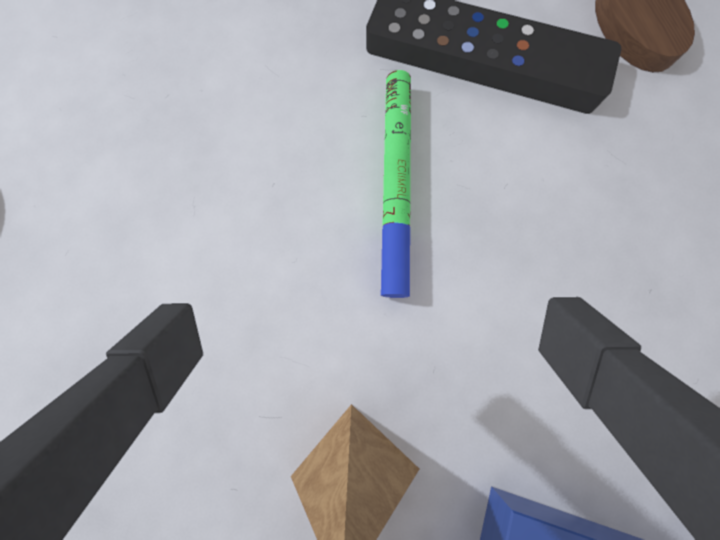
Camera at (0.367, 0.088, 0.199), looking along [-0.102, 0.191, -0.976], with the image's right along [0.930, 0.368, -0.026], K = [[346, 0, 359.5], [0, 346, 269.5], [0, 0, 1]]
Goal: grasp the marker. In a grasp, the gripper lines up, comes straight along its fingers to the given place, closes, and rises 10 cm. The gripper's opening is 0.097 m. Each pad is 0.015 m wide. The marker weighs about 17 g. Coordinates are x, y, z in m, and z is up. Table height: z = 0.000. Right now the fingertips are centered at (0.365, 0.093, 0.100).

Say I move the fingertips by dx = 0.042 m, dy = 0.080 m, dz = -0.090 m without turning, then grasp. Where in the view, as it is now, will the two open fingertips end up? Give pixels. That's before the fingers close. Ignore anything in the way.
(404, 232) and (576, 229)

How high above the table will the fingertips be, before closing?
0.010 m

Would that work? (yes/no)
no

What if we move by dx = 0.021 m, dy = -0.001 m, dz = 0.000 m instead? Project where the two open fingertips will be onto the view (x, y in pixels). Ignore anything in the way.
(263, 360) and (616, 355)

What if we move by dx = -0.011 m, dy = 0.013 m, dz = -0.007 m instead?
(195, 279) and (506, 273)
